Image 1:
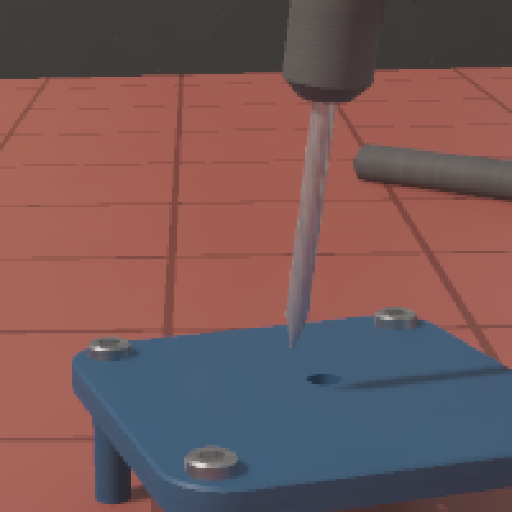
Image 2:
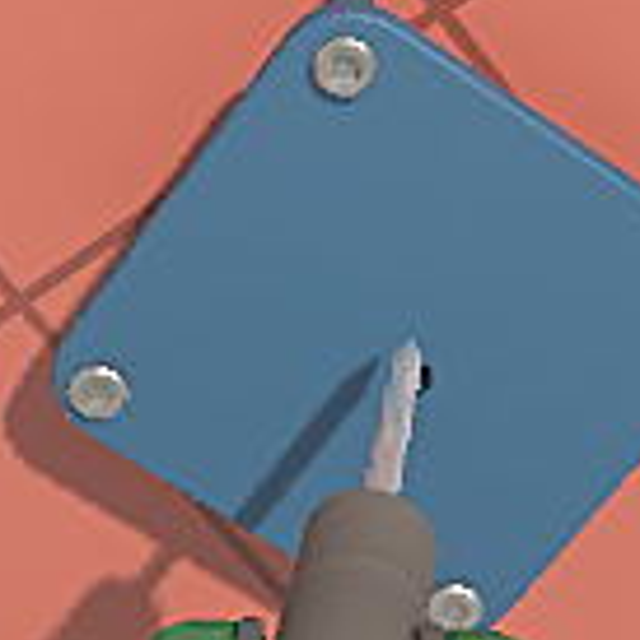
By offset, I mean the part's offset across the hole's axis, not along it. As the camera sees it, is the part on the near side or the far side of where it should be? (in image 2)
the near side
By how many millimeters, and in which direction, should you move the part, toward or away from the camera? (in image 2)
7.5 mm away from the camera
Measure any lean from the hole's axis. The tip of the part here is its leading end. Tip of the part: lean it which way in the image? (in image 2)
Left
